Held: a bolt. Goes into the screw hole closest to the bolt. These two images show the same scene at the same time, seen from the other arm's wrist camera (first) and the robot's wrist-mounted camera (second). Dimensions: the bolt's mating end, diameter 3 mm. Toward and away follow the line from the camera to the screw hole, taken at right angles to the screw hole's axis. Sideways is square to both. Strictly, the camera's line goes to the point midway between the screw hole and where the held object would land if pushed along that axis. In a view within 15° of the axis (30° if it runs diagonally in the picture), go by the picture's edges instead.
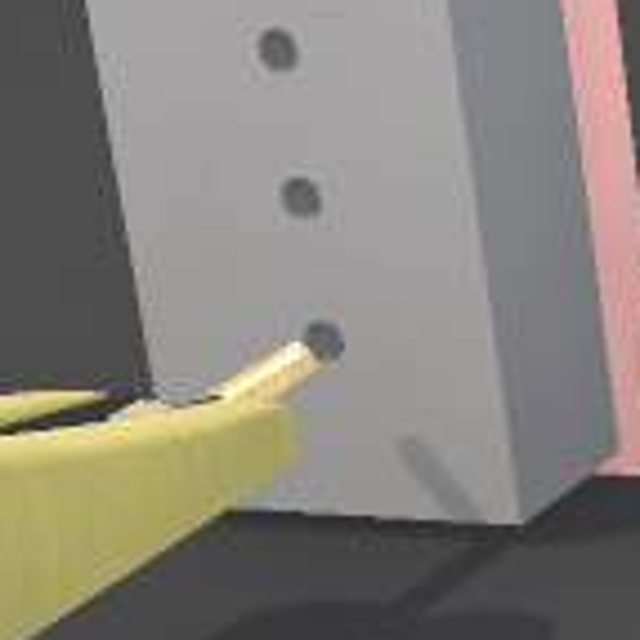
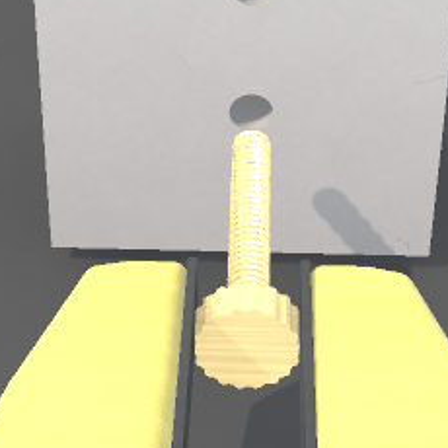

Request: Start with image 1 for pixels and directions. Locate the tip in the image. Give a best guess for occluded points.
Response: (299, 360)
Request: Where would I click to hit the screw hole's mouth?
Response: (324, 342)
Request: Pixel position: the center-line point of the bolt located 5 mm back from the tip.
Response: (265, 380)
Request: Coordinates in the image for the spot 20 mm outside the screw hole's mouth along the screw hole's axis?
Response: (186, 426)
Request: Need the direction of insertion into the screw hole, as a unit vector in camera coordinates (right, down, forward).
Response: [0.38, -0.41, 0.83]
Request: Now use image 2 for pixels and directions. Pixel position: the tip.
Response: (251, 144)
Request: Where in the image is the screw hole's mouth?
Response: (251, 112)
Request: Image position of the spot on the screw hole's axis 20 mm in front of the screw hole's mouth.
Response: (247, 280)
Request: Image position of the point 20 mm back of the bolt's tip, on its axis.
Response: (247, 322)
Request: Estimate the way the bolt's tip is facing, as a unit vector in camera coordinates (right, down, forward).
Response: [0.01, -0.60, 0.80]
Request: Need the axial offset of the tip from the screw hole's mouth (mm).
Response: 4.0 mm
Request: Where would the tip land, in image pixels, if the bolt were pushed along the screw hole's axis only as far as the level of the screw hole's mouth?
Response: (252, 113)
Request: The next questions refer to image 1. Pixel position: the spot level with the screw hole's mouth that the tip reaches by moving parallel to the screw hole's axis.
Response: (325, 343)
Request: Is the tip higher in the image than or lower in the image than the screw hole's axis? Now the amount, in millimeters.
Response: Lower, 0.2 mm
